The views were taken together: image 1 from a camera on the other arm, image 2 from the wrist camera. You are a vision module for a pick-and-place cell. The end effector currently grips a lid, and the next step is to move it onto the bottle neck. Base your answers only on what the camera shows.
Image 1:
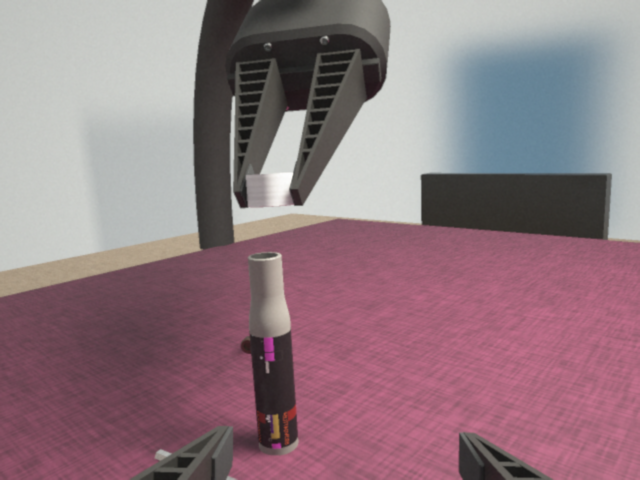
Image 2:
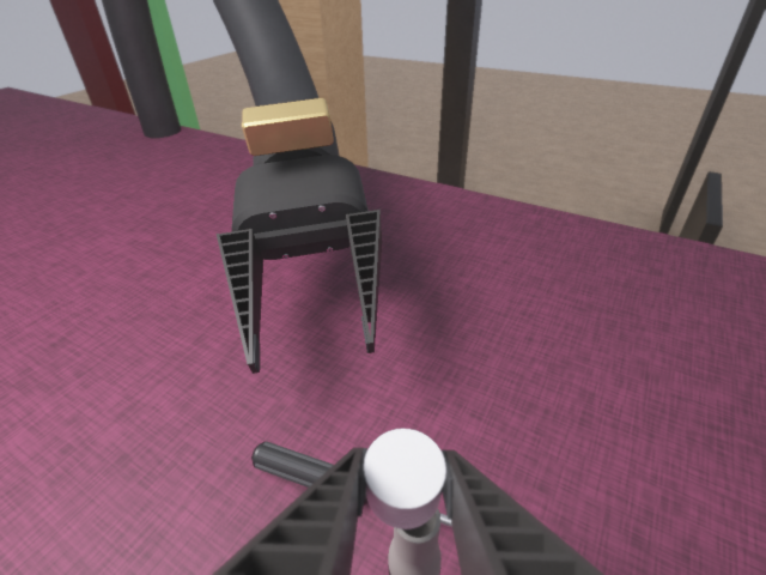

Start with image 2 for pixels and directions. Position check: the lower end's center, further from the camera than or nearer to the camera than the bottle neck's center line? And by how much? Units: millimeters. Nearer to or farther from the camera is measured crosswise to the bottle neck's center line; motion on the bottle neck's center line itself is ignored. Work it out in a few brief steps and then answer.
Image 2: lower end at (403, 489), bottle neck at (417, 517)
Image 1: lower end at (272, 205), bottle neck at (264, 255)
Let g be the gap along the axis, d the offset away from image 2's camera, and s the offset to the right in image 2
s ≈ -4.7 mm
In image 2 it looks 7.1 mm out along the axis: 0.41 g + 0.91 d + 0.03 s = 7.1
In image 1 it looks 23.8 mm out along the axis: 0.98 g - 0.2 d + 0.09 s = 23.8
Solving: g = 24.1 mm, d = -2.9 mm
So: 2.9 mm nearer
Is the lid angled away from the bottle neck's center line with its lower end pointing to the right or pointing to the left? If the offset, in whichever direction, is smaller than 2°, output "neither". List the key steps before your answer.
Lower end at (403, 489)
10 mm back along its center line: (404, 474)
If it were straight, that would be at (403, 471)
The difference has a component of 0.7 px to the right
At about 3.42 px/mm, that's 0.7 / 3.42 = 0.2 mm
Its upper end leans asin(0.2 / 10) = 1° that way, so its lower end points to the left
So: neither
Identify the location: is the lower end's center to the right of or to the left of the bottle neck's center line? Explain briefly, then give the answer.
Lower end at (403, 489), bottle neck at (417, 517)
Gap along the axis ≈ 24.2 mm
Pushed straight on, it lands at (402, 524)
Its miss has a component of 13.8 px to the left
Scale that way ≈ 2.93 px/mm
Offset = 13.8 / 2.93 = 4.7 mm
So: Left
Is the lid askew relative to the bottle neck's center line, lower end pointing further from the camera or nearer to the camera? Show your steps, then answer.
If it were straight, the lid would be seen about 27° from end-on
It's seen about 23° from end-on
Its upper end leans 27 - 23 = 4° nearer to the camera, so its lower end points further from the camera
So: Further
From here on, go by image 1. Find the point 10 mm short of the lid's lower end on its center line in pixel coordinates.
(270, 184)
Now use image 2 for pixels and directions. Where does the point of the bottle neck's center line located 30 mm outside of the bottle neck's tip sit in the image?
(419, 471)
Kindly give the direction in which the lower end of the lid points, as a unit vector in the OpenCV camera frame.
[0.01, 0.75, 0.66]
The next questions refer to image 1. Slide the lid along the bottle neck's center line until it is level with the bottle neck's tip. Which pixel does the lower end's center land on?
(275, 254)
